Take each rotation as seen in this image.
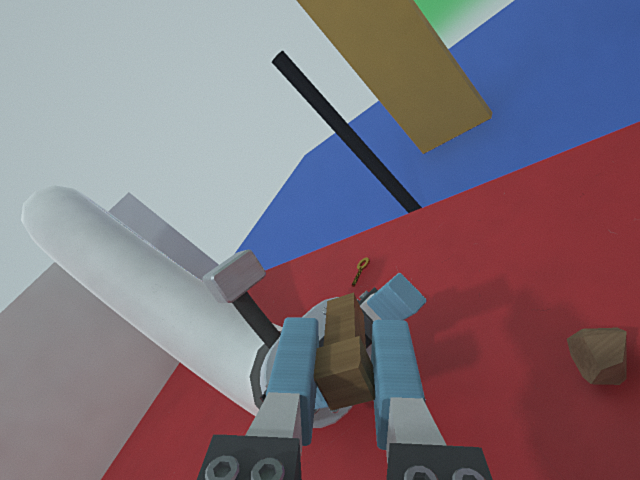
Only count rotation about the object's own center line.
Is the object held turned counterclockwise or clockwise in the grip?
Counterclockwise

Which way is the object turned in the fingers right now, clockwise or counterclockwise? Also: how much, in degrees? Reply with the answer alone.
Counterclockwise, 21.9 degrees
